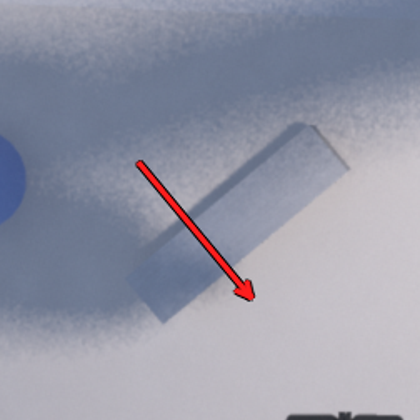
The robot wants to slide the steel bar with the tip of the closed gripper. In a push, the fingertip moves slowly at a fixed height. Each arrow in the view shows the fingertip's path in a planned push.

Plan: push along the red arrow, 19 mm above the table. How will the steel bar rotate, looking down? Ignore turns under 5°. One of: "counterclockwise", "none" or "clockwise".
counterclockwise
